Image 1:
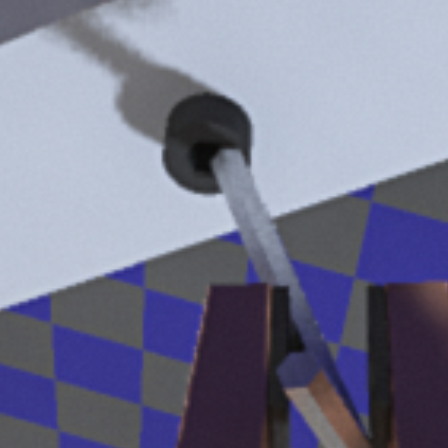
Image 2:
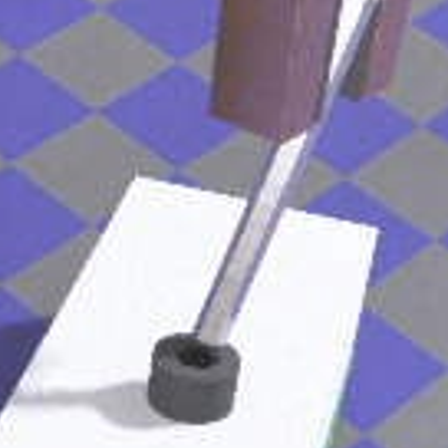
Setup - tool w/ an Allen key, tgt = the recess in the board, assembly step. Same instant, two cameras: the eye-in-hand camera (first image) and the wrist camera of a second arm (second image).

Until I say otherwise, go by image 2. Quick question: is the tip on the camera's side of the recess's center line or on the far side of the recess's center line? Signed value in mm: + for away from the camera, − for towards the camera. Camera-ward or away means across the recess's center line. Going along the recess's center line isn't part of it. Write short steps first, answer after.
Image 2: tip at [207, 340], recess at [197, 355]
Image 1: tip at [227, 160], recess at [206, 159]
Let g be the gap along the axis, d the offset away from image 2's camera, and s the offset to the right in image 2
s ≈ 0.9 mm
In image 2 it looks 1.9 mm out along the axis: 0.86 g + 0.52 d = 1.9
In image 1 it looks -0.2 mm out along the axis: 0.59 g - 0.5 d + 0.64 s = -0.2
Solving: g = 0.7 mm, d = 2.4 mm
Final answer: 2.4

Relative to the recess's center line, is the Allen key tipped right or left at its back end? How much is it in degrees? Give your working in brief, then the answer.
Tip at [207, 340]
30 mm back along its center line: [313, 97]
If it were straight, that would be at [245, 97]
The difference has a component of 67.7 px right
At about 9.36 px/mm, that's 67.7 / 9.36 = 7.2 mm
Its back end leans asin(7.2 / 30) = 14° that way, so its tip points left
Final answer: right, 14°

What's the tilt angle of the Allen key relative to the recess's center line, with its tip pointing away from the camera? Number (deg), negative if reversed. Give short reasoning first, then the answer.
If it were straight, the Allen key would be seen about 59° from end-on
It's seen about 73° from end-on
Its back end leans 73 - 59 = 14° away from the camera, so its tip points towards the camera
Final answer: -14
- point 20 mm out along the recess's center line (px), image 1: [195, 271]
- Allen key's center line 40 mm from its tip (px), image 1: [340, 422]
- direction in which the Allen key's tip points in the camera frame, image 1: [-0.33, -0.73, 0.60]
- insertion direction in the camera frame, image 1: [-0.02, -0.70, 0.72]
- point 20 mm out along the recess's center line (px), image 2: [221, 198]
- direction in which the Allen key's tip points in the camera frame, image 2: [-0.37, 0.84, 0.39]
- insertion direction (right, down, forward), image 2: [-0.12, 0.79, 0.60]
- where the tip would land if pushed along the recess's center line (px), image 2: [206, 346]
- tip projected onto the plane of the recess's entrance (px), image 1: [227, 156]

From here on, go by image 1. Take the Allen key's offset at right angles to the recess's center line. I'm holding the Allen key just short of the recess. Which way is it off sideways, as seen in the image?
Right.

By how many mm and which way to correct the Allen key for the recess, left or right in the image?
2.4 mm left
